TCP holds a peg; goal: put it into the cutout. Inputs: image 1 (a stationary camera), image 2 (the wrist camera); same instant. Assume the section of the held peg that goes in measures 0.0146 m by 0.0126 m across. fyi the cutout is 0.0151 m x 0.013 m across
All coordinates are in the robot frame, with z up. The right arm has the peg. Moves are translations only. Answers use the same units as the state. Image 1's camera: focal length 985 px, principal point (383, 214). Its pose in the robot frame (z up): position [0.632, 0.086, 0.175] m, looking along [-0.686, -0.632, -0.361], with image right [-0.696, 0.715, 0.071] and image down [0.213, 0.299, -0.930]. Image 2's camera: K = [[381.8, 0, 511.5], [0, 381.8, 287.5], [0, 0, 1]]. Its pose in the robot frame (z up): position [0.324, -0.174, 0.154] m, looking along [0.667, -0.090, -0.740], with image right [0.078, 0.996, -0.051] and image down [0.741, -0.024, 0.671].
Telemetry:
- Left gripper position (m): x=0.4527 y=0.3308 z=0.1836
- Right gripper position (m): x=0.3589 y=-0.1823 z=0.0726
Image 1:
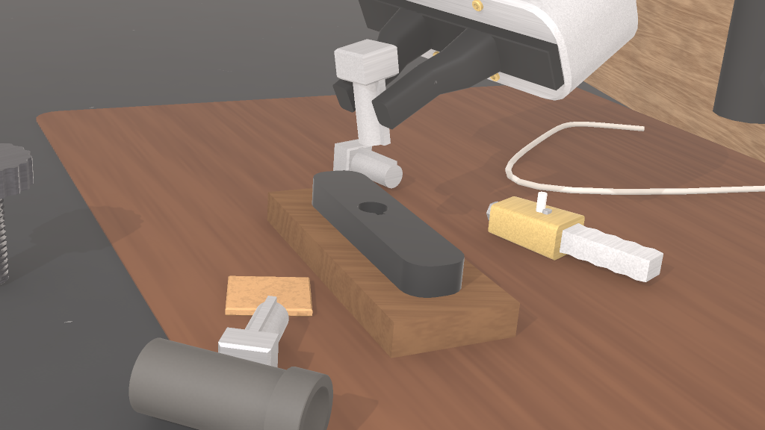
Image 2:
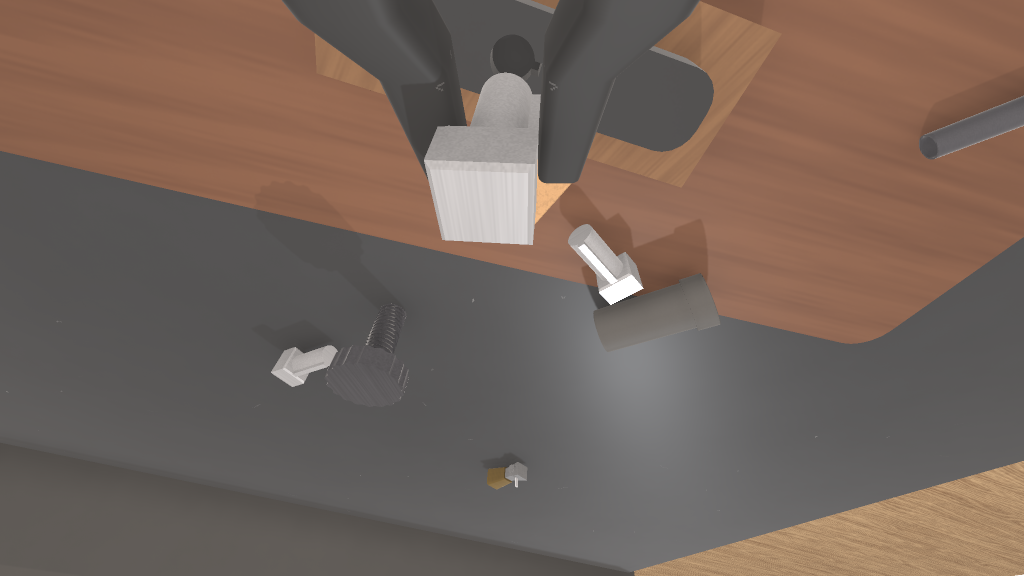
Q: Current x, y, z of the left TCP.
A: x=0.4527 y=0.3308 z=0.1836
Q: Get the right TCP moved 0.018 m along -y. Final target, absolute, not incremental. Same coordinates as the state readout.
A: x=0.3589 y=-0.2003 z=0.0726
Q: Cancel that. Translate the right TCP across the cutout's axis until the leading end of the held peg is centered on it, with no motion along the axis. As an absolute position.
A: x=0.3567 y=-0.1823 z=0.0726
